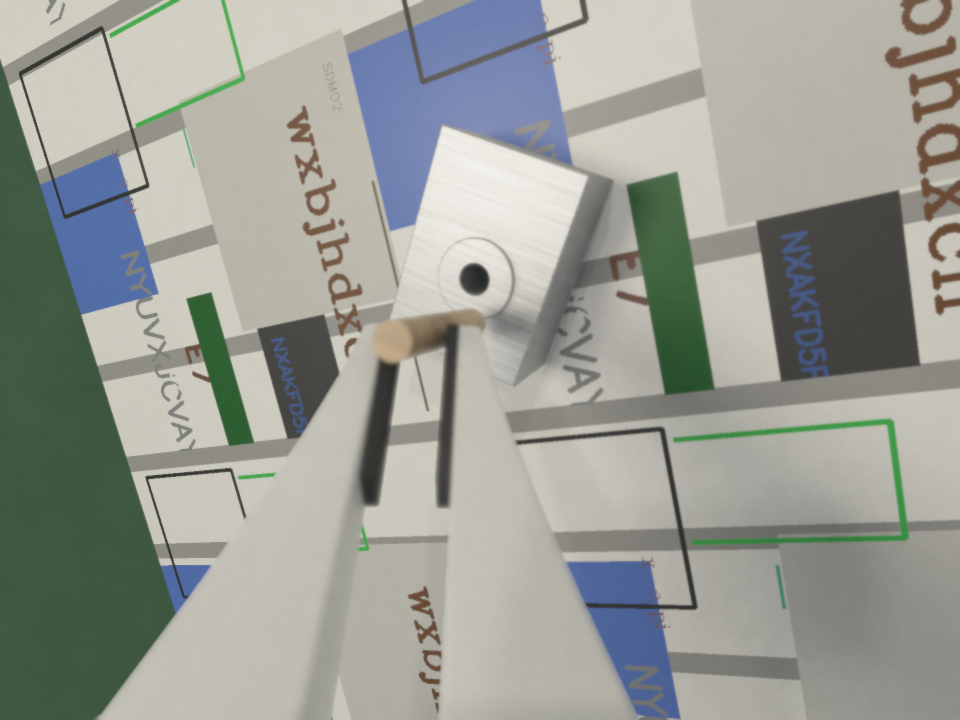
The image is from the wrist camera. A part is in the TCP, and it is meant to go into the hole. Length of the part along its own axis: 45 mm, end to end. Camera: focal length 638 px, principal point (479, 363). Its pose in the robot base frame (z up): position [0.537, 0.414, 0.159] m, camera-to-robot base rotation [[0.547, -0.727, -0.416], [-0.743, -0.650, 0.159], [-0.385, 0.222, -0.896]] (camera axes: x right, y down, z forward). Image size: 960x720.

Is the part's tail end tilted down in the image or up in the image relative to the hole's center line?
Up
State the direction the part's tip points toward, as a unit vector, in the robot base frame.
[-0.15, 0.02, -0.99]
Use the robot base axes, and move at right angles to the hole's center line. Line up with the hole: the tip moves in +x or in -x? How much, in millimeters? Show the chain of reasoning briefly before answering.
Move down in the image ≈ -9.8 mm, along [-0.55, -0.84, 0.00]
Move away from the camera ≈ -0.8 mm, along [-0.84, 0.55, 0.00]
x: -9.8 × -0.55 + -0.8 × -0.84 = 6.1 mm
=> 6.1 mm +x
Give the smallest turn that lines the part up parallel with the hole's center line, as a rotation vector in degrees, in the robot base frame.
[-1, -8, 0]
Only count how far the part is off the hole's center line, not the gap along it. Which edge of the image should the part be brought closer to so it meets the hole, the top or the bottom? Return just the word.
top
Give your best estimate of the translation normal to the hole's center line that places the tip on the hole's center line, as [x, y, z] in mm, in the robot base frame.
[6.1, 7.8, 0.0]
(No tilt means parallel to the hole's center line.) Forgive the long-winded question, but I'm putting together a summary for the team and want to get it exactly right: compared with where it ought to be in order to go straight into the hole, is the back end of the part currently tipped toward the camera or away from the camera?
Toward
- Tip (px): (470, 323)
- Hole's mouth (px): (474, 279)
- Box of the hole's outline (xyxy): [459, 263, 488, 295]
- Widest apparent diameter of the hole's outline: 32 px
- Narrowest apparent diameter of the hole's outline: 29 px
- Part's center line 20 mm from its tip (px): (441, 330)
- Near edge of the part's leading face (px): (484, 319)
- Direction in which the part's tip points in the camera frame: [0.28, -0.13, 0.95]
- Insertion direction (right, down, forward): [0.39, -0.22, 0.90]
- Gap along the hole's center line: 8.4 mm
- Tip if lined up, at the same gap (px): (460, 283)
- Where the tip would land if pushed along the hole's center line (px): (484, 318)
